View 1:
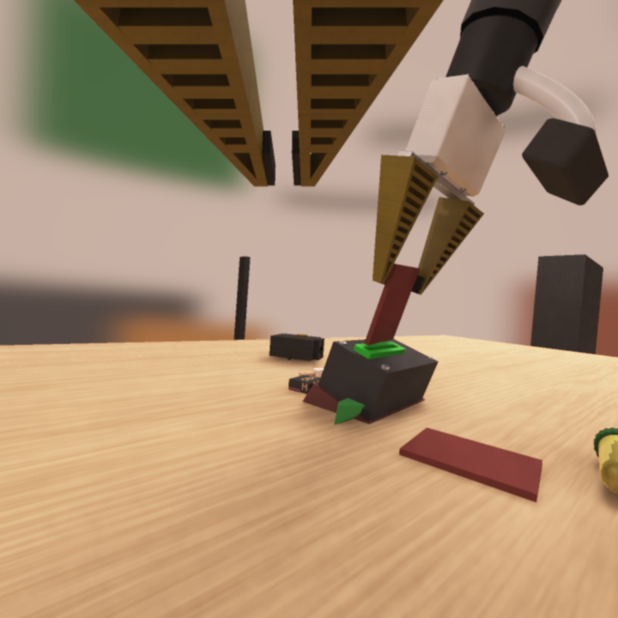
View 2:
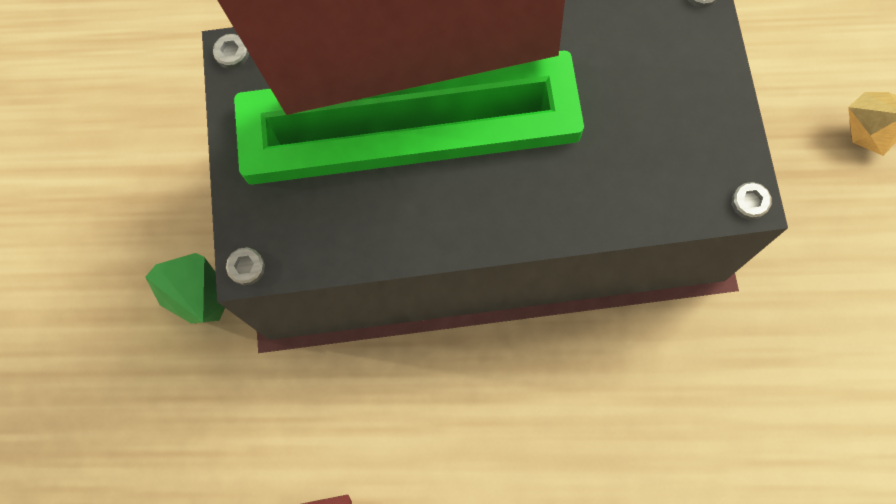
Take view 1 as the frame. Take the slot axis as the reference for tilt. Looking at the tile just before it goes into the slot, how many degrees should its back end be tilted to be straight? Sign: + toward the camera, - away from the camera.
-2°
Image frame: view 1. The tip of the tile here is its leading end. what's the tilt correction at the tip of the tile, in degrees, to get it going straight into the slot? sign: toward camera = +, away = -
+2°
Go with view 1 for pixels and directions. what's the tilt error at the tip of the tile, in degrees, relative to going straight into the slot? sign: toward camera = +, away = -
-2°
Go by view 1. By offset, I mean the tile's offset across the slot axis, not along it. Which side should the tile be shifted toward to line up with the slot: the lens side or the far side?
the lens side
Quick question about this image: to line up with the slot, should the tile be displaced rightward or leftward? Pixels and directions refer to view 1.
It should be displaced rightward.
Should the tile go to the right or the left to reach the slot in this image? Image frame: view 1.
The right
